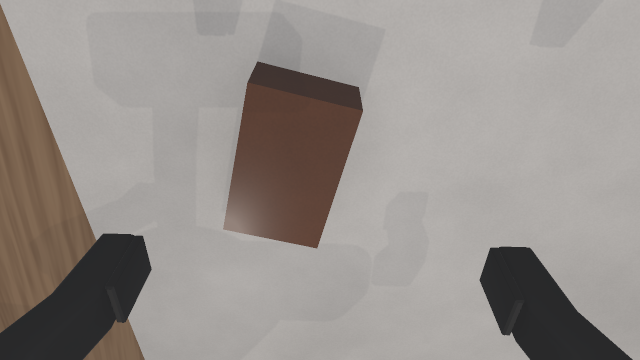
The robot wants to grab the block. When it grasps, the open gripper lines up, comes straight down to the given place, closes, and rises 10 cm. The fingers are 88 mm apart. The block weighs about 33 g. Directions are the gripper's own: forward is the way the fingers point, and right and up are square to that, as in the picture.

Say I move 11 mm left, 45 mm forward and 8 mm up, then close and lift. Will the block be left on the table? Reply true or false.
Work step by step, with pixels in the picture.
Open fingertips: [159, 142] and [416, 151]
Their height above the table: 6 mm
Way in: clear.
The fingers overlap it by 13 mm from their tips.
Width at the pads: 36 mm
Once gripped, the pads press on it about 10° from head-on.
Weight: about 33 g
Center of mass: [289, 160], 3 mm horizontally from the middle of where it's gripped
The pads can hold that.
Answer: false

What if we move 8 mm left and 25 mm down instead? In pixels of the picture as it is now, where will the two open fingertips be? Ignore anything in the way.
[137, 313] and [437, 323]

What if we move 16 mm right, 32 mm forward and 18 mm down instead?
[236, 230] and [488, 238]
